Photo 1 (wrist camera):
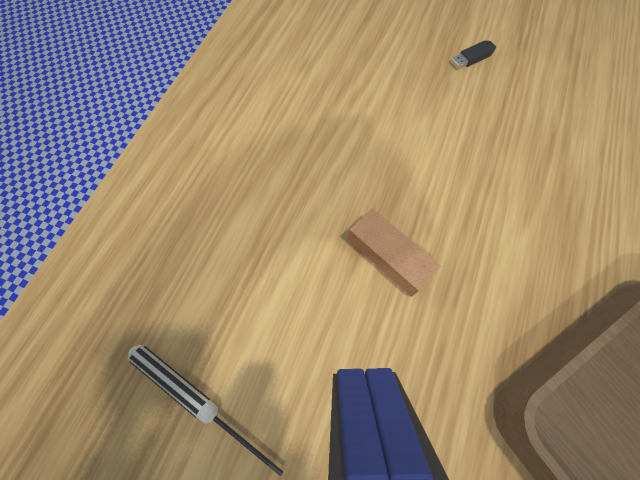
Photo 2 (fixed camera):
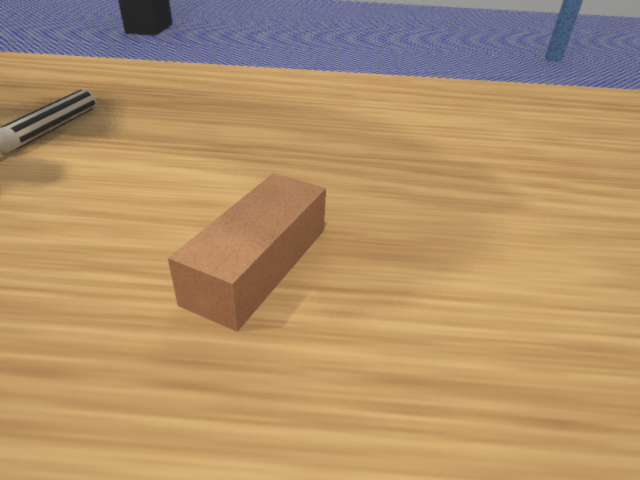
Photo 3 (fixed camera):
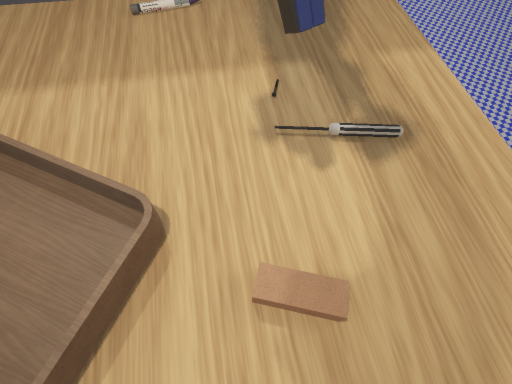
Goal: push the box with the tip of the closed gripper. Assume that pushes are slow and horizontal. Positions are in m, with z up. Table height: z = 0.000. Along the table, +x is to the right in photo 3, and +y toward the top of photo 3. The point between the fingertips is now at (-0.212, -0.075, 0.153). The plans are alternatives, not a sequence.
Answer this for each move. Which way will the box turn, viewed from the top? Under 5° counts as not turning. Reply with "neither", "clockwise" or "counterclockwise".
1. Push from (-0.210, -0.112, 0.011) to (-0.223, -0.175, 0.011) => counterclockwise
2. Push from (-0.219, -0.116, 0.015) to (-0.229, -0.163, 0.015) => counterclockwise
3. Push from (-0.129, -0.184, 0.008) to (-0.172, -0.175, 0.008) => neither
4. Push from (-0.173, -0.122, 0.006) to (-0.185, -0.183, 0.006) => clockwise
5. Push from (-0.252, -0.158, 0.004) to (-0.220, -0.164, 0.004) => neither
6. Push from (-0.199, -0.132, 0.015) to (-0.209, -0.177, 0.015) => counterclockwise
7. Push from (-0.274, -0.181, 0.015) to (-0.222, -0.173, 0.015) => neither
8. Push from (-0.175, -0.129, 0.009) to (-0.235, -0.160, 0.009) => counterclockwise
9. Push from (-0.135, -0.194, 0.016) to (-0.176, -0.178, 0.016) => neither
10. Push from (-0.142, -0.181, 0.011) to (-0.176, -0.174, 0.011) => neither
